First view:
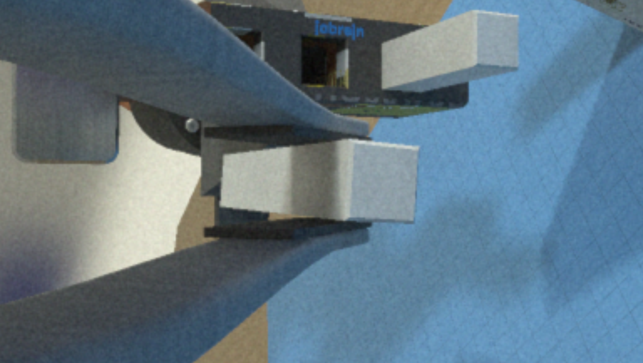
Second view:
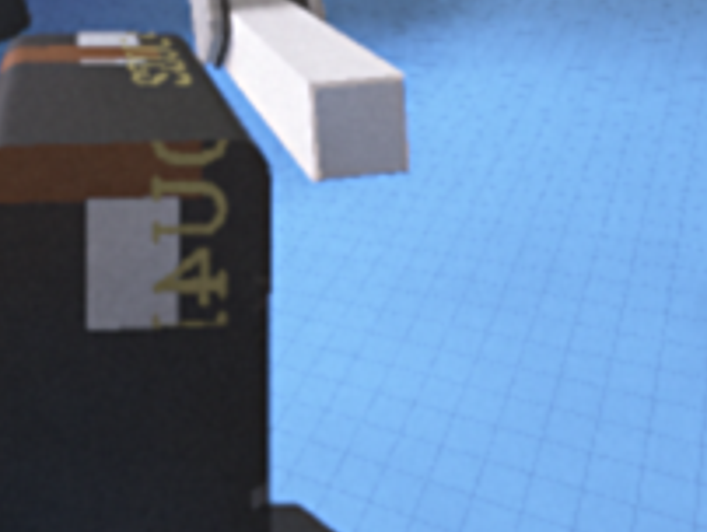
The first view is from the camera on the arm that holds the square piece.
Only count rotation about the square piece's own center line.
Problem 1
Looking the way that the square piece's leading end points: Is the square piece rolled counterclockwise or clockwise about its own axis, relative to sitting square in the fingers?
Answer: clockwise
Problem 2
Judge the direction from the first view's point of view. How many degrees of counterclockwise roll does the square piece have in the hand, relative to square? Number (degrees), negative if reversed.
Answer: -4
